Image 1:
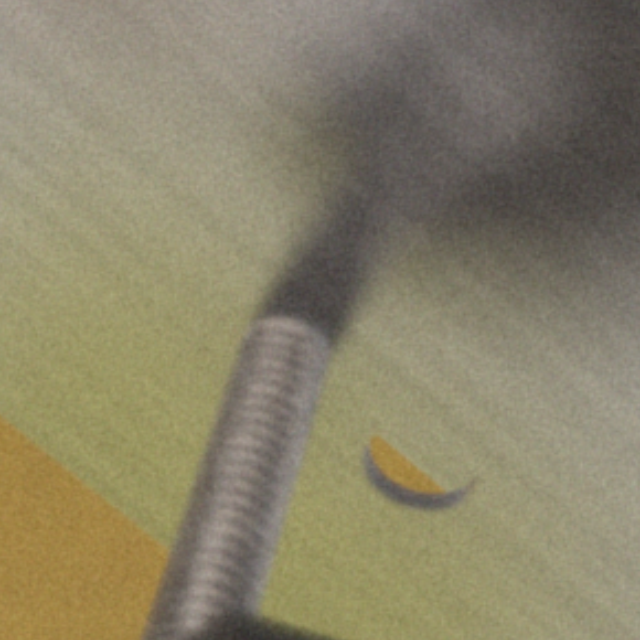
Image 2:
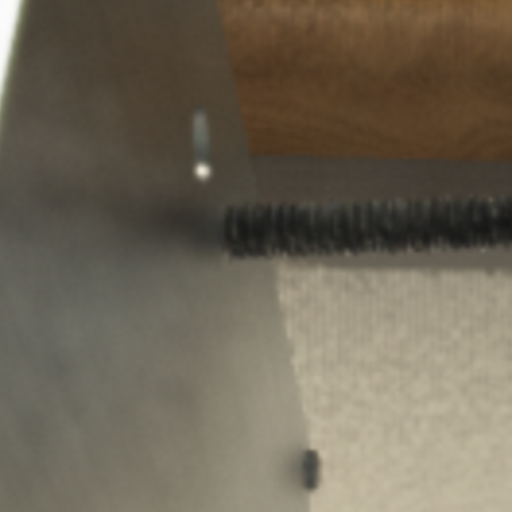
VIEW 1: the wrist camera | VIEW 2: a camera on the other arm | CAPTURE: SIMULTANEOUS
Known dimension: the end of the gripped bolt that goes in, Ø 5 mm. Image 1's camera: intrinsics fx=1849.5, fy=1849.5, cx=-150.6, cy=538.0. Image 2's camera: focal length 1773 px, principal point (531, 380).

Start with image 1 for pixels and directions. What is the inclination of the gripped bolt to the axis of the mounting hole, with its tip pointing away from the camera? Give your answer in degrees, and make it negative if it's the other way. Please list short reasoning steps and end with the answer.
If it were straight, the gripped bolt would be seen about 40° from end-on
It's seen about 39° from end-on
Its rear end leans 40 - 39 = 1° closer to the camera, so its tip points farther from the camera
Answer: +1

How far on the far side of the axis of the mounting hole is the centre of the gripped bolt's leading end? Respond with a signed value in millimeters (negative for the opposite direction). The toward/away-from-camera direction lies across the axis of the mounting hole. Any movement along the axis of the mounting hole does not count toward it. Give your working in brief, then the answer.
Image 1: tip at (285, 350), mounting hole at (420, 467)
Image 2: tip at (225, 232), mounting hole at (201, 143)
Let g be the gap along the axis, d the offset away from image 1's camera, and s the offset to the right in image 1
s ≈ -9.1 mm
In image 1 it looks -4.1 mm out along the axis: 0.66 g + 0.75 d + 0.05 s = -4.1
In image 2 it looks 1.5 mm out along the axis: 0.98 g + 0.06 d - 0.16 s = 1.5
Solving: g = 0.4 mm, d = -5.2 mm
Answer: -5.2

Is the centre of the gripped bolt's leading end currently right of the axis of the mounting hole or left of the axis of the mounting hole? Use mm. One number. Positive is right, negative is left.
-9.1

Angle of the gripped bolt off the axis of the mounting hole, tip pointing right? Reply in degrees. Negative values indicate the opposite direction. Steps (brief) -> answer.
Tip at (285, 350)
20 mm back along its center line: (207, 601)
If it were straight, that would be at (178, 595)
The difference has a component of 29.6 px right
At about 21.06 px/mm, that's 29.6 / 21.06 = 1.4 mm
Its rear end leans asin(1.4 / 20) = 4° that way, so its tip points left
Answer: -4
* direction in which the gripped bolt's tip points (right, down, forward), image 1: [0.34, -0.67, 0.66]
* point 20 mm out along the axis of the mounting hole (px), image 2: (445, 134)
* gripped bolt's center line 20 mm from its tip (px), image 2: (454, 223)
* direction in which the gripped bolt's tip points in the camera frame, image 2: [-1.00, 0.03, 0.07]
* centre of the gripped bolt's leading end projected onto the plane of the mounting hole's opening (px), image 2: (221, 232)
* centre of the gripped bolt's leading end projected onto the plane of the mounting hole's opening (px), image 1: (287, 346)

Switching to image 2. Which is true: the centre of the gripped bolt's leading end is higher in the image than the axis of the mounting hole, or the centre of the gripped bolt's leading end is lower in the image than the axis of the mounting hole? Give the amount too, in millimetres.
lower, 7.6 mm

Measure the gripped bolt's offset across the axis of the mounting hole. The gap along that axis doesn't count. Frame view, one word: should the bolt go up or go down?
up
